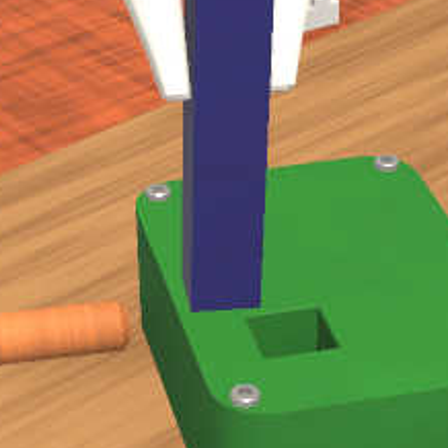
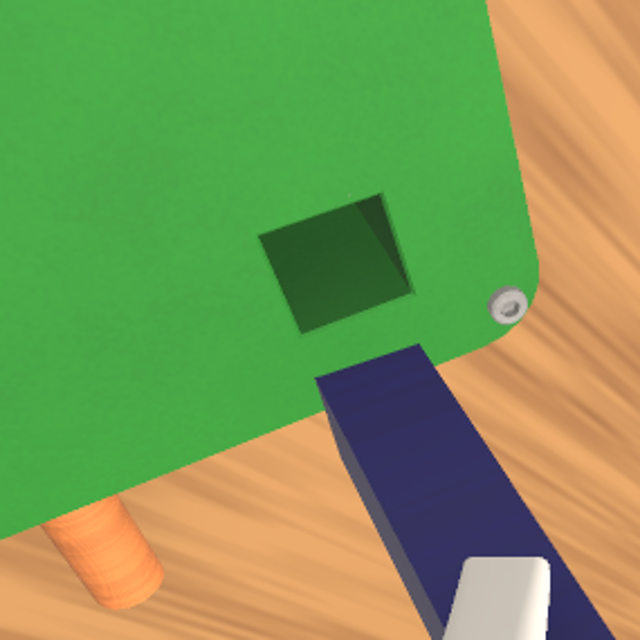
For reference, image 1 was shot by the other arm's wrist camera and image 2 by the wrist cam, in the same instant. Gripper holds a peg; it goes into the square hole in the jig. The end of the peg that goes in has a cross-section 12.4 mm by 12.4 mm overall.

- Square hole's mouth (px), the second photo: (340, 267)
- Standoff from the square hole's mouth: 9.2 mm
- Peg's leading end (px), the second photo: (378, 400)
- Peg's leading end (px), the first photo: (220, 291)
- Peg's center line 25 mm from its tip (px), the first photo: (223, 169)
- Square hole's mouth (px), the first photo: (291, 331)
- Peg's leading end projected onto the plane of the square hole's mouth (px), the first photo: (220, 334)
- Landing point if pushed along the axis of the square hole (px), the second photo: (355, 357)
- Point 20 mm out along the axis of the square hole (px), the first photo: (293, 236)

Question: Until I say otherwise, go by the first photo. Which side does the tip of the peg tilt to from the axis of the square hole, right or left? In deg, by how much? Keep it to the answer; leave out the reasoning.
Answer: 2° left

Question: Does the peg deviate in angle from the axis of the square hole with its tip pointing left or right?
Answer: Left
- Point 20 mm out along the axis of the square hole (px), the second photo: (395, 364)

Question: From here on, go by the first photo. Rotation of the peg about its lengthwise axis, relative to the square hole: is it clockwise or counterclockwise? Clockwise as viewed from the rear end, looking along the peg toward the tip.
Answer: Clockwise

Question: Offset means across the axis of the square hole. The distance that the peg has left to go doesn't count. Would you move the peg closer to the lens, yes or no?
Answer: No

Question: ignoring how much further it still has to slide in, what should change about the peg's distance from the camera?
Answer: make it farther
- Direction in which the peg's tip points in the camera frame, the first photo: [-0.02, 0.79, 0.62]
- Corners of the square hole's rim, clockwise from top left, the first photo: (244, 315), (318, 305), (339, 346), (264, 357)

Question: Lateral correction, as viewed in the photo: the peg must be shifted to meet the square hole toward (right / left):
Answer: Right
